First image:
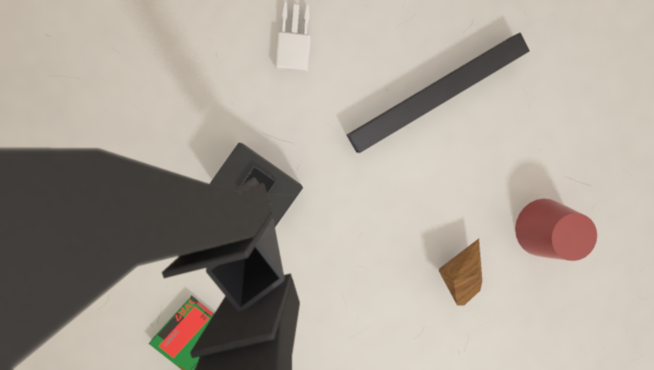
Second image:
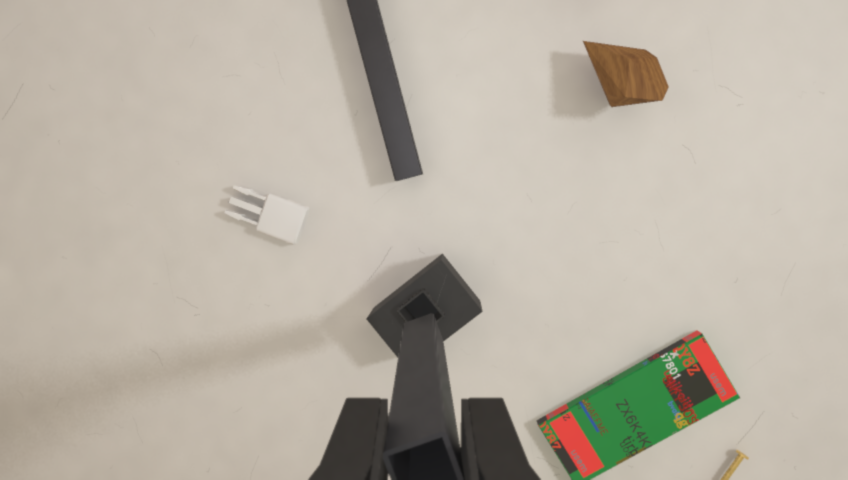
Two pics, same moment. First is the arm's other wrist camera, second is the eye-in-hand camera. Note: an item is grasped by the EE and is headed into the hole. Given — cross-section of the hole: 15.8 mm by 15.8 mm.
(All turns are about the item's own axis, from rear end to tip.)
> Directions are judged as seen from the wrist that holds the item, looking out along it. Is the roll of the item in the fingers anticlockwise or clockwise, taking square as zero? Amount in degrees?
20° anticlockwise

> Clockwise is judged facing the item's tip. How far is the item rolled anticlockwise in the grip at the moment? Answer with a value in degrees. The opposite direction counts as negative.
-20

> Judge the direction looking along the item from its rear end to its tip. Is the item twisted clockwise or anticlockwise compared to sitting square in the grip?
anticlockwise

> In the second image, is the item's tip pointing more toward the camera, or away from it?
away

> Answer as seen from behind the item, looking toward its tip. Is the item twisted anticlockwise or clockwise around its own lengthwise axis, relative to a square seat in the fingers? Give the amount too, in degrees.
20° anticlockwise
